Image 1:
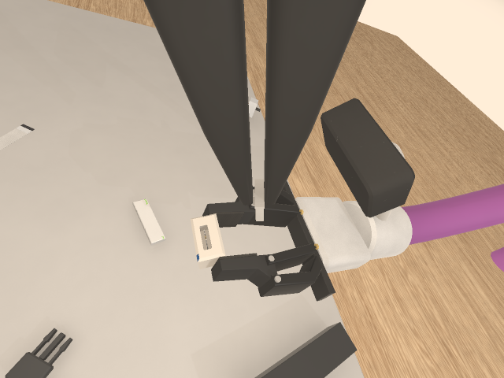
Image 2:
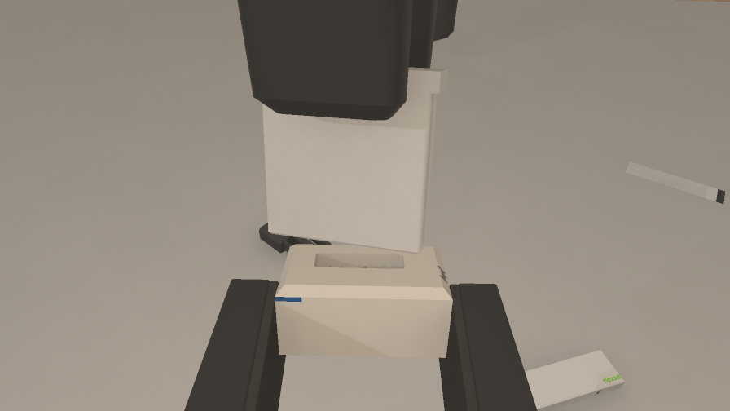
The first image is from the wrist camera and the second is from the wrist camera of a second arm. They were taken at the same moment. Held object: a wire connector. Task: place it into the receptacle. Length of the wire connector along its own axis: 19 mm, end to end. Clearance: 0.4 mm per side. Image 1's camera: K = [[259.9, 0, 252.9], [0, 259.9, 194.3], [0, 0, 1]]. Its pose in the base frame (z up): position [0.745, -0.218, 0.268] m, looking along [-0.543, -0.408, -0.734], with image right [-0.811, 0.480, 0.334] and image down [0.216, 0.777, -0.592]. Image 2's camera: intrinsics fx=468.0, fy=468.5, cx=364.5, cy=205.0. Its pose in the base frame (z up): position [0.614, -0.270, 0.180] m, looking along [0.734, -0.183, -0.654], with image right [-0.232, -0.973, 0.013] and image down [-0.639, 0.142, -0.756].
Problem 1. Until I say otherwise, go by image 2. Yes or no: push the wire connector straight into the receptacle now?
No. Tilt the wire connector's rear end 6 degrees nearer to the camera, pivoting on its leading end. Turn it 16 degrees anticlockwise, as seen from its rear end. Shift the wire connector 1.9 mm to the right and 36.6 mm further from the camera. Then guide it straight in.
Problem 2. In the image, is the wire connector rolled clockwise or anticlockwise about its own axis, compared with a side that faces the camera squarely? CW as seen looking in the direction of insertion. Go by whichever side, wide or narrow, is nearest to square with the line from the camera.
clockwise
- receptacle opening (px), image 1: (205, 237)
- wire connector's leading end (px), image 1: (259, 208)
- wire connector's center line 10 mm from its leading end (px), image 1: (259, 200)
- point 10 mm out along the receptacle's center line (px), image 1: (204, 230)
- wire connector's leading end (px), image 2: (347, 236)
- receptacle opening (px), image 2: (359, 260)
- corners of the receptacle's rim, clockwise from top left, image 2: (316, 252), (403, 254), (404, 268), (313, 267)
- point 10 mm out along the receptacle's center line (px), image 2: (360, 218)
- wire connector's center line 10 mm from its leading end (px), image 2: (348, 151)
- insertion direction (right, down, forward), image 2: [-0.02, 0.91, 0.42]
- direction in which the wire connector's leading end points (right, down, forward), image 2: [-0.03, 0.94, 0.33]
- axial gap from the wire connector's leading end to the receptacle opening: 25.9 mm
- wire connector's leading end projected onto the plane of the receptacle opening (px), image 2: (346, 399)
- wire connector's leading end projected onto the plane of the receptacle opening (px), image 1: (256, 227)
